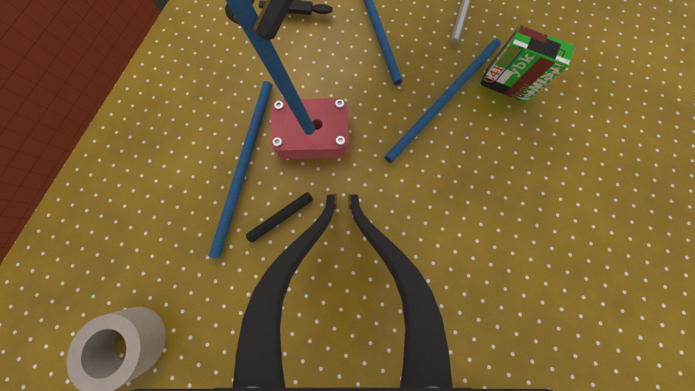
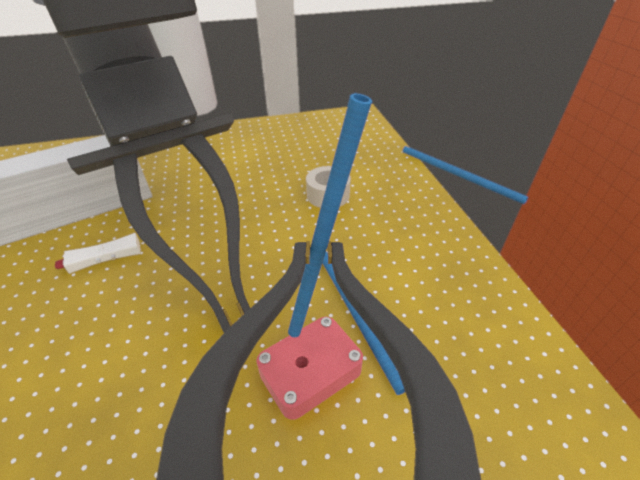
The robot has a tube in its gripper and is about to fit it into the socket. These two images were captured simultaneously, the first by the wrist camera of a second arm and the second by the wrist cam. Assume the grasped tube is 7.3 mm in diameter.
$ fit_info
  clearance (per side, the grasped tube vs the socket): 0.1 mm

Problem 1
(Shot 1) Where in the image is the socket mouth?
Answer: (316, 124)
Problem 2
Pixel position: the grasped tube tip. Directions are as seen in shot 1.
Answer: (309, 129)
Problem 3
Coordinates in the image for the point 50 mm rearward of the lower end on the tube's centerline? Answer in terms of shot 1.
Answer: (272, 62)
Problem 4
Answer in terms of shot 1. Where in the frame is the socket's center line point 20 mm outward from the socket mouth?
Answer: (313, 107)
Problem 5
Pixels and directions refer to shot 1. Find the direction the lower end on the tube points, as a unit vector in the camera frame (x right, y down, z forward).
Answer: [0.20, 0.32, 0.93]
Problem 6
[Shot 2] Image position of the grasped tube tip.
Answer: (294, 332)
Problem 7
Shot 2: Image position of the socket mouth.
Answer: (301, 361)
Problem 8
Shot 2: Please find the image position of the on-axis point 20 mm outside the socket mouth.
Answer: (299, 342)
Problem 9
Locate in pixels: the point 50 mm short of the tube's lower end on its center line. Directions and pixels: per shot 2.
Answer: (311, 273)
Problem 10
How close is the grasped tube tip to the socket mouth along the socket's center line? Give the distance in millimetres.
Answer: 13.1 mm
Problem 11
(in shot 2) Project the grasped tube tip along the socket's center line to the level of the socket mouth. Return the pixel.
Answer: (295, 344)
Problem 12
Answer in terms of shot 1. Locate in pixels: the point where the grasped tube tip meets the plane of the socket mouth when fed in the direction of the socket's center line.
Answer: (312, 139)
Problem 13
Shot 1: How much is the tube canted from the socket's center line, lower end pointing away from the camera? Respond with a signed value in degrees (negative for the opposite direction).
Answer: -9
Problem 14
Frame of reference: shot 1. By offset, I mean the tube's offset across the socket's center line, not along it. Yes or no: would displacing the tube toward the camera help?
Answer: No
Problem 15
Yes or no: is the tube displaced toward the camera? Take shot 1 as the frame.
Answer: Yes
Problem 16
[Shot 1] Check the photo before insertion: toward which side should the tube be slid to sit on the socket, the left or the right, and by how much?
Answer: The right, 5.5 mm
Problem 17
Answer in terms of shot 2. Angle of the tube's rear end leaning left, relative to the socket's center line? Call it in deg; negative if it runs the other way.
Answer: -13
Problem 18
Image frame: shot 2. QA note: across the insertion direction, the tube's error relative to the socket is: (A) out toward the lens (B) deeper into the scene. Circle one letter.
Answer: B
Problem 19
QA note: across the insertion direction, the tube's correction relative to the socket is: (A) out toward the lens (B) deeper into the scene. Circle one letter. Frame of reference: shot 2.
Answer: A
